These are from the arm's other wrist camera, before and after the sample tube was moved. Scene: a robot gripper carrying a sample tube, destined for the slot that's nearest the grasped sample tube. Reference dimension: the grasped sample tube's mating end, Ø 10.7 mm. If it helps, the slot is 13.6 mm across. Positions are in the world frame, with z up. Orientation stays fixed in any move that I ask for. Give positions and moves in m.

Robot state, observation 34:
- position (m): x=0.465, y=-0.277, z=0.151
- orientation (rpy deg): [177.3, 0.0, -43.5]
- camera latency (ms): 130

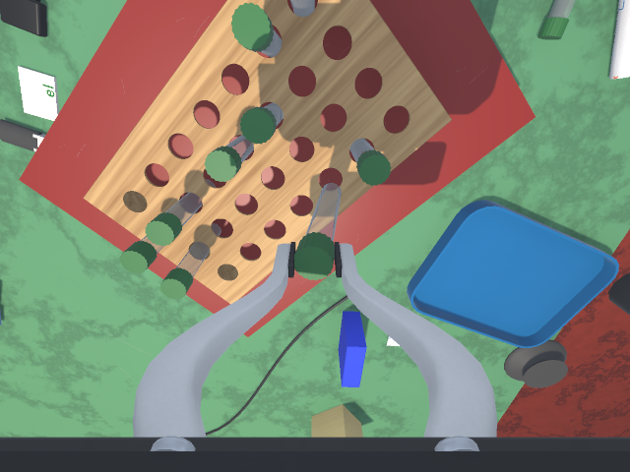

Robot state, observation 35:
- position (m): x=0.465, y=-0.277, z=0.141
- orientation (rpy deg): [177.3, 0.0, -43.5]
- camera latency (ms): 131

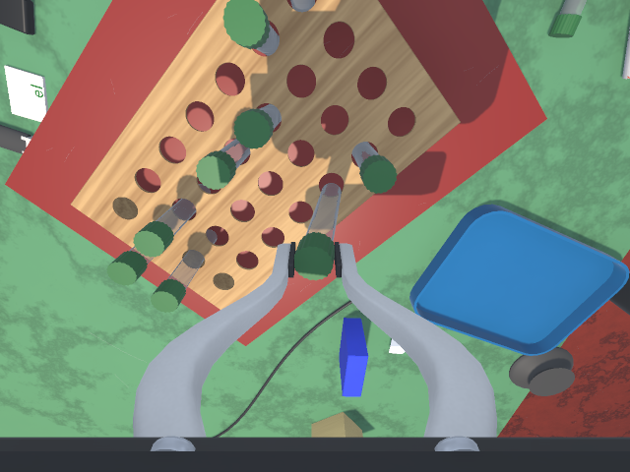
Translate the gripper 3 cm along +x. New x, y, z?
x=0.495, y=-0.277, z=0.141
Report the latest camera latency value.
131 ms
